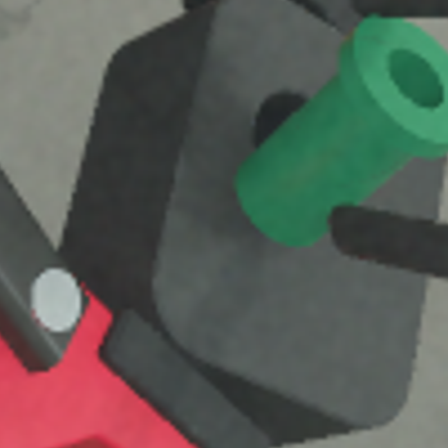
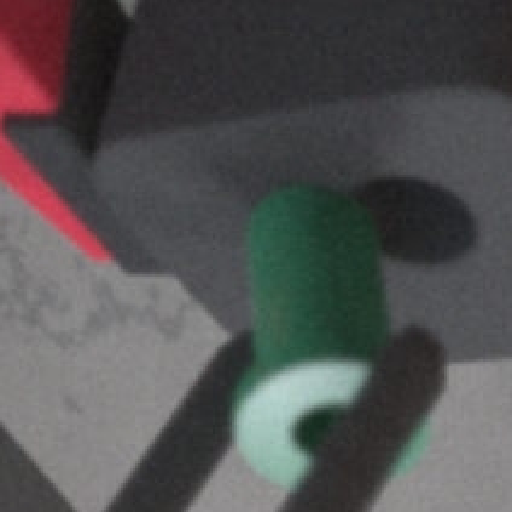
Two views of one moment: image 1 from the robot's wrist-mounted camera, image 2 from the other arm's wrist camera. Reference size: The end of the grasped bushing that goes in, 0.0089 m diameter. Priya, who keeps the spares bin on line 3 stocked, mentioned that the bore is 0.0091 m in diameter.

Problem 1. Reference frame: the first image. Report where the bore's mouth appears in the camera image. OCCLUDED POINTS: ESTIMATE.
(297, 143)
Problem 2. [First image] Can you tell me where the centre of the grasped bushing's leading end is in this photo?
(280, 201)
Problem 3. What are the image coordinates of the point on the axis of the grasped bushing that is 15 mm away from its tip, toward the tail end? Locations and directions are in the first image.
(392, 99)
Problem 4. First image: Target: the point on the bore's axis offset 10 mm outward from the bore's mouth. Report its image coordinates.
(376, 113)
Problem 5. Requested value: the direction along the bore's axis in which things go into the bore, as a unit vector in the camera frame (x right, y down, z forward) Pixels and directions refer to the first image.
[-0.70, 0.23, 0.68]
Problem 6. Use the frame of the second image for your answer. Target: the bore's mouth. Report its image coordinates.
(412, 225)
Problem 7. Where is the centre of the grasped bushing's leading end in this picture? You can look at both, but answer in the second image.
(313, 239)
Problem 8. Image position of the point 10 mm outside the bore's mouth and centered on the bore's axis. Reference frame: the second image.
(393, 347)
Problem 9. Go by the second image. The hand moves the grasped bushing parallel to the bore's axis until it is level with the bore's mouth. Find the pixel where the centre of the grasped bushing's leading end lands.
(316, 220)
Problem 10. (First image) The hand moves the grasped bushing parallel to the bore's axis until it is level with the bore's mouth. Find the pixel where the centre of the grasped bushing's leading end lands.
(268, 205)
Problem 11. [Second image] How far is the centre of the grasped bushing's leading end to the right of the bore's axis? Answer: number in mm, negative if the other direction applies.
-6.5
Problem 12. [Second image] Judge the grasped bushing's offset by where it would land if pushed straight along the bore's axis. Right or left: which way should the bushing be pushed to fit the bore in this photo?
It should be pushed to the right.
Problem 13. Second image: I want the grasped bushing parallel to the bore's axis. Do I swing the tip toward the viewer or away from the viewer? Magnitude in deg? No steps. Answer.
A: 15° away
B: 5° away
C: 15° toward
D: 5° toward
C
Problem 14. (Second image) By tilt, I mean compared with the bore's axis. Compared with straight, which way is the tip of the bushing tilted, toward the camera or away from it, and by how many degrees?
Away from the camera, 15°
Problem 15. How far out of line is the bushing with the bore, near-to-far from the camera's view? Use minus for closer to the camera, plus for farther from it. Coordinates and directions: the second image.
+2.2 mm
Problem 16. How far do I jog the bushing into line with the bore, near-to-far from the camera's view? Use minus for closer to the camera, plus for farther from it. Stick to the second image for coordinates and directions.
-2.2 mm
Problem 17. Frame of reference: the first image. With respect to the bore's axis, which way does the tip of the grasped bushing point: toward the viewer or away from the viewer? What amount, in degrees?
Toward, 7°
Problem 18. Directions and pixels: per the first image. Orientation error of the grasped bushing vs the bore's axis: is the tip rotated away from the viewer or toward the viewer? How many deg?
Toward, 7°
